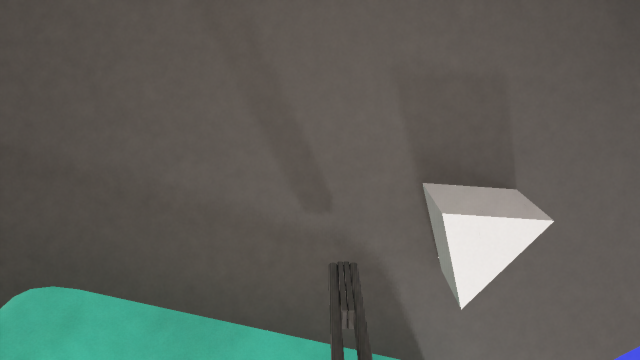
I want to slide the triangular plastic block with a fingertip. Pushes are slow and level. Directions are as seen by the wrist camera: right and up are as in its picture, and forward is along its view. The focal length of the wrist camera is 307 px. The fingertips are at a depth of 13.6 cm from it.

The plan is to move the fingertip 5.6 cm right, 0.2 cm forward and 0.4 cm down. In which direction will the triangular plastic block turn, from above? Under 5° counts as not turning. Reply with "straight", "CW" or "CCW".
CCW

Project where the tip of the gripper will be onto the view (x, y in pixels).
(466, 277)

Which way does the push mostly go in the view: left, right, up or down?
right

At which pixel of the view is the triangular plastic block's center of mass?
(470, 232)

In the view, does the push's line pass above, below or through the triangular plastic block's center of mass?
Below it
